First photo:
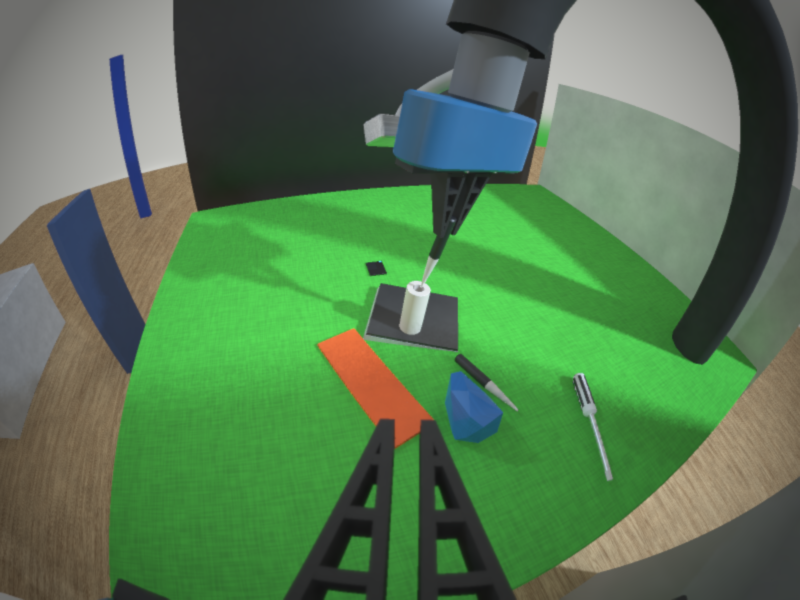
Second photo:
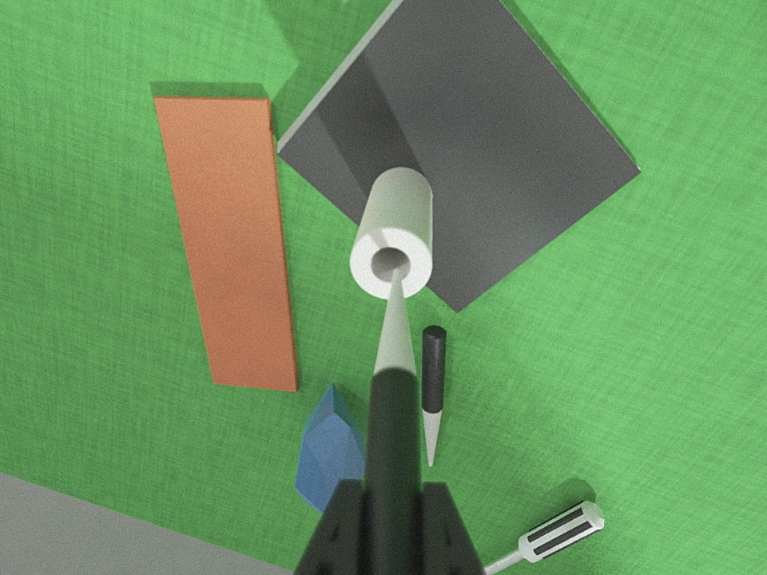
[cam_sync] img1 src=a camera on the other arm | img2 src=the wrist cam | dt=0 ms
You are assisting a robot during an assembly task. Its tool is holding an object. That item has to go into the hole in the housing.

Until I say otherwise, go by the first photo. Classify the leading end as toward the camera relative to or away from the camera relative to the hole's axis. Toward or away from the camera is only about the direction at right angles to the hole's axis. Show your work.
The first photo: leading end at (421, 287), hole at (418, 288)
The second photo: leading end at (397, 271), hole at (390, 265)
Let g be the gap along the axis, d the offset away from the first photo's camera, and s the offset to the right in the first photo
s ≈ 2.2 mm
In the first photo it looks 1.7 mm out along the axis: 0.79 g + 0.61 d = 1.7
In the second photo it looks 1.4 mm out along the axis: 0.48 g - 0.69 d + 0.54 s = 1.4
Solving: g = 1.6 mm, d = 0.8 mm
Final answer: away
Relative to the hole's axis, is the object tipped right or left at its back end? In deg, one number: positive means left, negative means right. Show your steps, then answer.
Leading end at (421, 287)
50 mm back along its center line: (437, 248)
If it were straight, that would be at (430, 244)
The difference has a component of 7.7 px right
At about 1.1 px/mm, that's 7.7 / 1.1 = 7.0 mm
Its back end leans asin(7.0 / 50) = 8° that way, so its leading end points left
Final answer: -8
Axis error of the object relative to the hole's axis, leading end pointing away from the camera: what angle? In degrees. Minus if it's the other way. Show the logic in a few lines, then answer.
Leading end at (421, 287)
50 mm back along its center line: (437, 248)
If it were straight, that would be at (430, 244)
The difference has a component of 1.7 px toward the camera
At about 0.55 px/mm, that's 1.7 / 0.55 = 3.1 mm
Its back end leans asin(3.1 / 50) = 4° that way, so its leading end points away from the camera
Final answer: 4
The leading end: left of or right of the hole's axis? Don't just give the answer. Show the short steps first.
Leading end at (421, 287), hole at (418, 288)
Gap along the axis ≈ 1.5 mm
Pushed straight in, it lands at (420, 288)
Its miss has a component of 2.2 px right
Scale that way ≈ 1.0 px/mm
Offset = 2.2 / 1.0 = 2.2 mm
Final answer: right
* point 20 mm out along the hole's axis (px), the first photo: (422, 272)
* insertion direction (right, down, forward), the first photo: [-0.14, 0.77, 0.63]
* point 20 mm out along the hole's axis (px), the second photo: (384, 302)
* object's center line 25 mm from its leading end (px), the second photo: (395, 332)
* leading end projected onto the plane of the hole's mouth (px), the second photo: (397, 268)
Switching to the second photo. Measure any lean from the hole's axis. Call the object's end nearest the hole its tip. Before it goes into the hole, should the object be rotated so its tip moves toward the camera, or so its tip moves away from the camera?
It should be rotated so its tip moves away from the camera.
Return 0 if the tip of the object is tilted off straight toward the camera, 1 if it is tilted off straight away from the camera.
0
